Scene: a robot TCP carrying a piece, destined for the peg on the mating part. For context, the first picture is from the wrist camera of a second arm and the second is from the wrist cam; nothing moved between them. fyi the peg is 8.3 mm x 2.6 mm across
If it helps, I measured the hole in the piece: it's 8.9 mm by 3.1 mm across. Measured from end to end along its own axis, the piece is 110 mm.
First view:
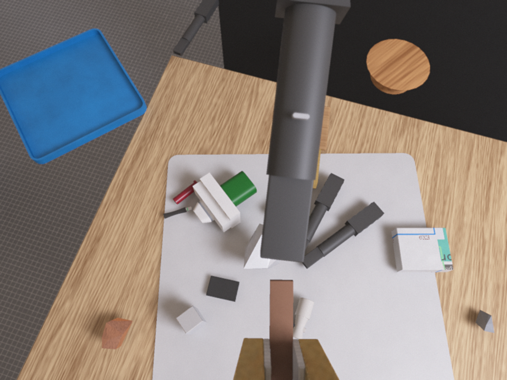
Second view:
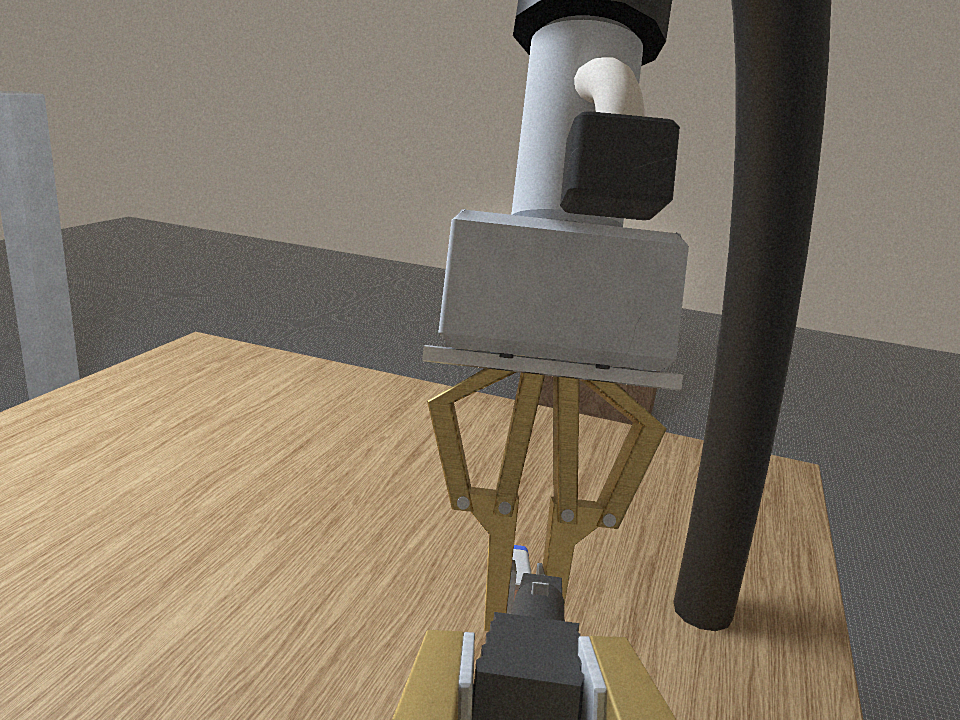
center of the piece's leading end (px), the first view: [281, 257]
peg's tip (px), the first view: [281, 280]
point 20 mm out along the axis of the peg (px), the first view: [281, 224]
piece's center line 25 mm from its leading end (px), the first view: [291, 171]
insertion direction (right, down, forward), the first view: [-0.01, 1.00, -0.02]
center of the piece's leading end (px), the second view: [541, 585]
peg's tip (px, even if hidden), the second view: [524, 656]
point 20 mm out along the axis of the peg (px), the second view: [527, 683]
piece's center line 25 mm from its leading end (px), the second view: [539, 603]
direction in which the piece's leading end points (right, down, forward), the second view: [0.11, 0.10, 0.99]
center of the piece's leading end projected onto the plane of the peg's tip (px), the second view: [539, 573]
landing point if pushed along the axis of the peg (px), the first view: [280, 300]
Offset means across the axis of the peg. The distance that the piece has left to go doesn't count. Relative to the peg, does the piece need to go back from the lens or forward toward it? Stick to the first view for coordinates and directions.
Back from the lens, 28 mm.
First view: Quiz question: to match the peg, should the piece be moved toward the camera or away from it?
Away from it
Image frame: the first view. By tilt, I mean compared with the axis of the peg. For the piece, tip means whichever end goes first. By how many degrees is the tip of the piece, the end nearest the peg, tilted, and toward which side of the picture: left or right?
6° to the left
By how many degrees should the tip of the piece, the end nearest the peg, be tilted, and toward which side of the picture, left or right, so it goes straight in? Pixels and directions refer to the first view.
6° to the right
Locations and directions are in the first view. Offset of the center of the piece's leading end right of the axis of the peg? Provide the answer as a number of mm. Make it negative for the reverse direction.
0
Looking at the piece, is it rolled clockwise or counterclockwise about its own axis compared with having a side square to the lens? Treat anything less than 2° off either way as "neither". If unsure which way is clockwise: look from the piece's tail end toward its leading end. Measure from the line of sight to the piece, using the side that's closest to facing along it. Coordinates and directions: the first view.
counterclockwise
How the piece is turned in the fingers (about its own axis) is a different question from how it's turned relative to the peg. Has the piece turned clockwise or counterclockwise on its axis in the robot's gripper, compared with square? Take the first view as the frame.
clockwise
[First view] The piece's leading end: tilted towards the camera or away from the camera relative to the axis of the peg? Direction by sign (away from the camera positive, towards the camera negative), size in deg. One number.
+6
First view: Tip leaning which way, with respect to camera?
Away from the camera.
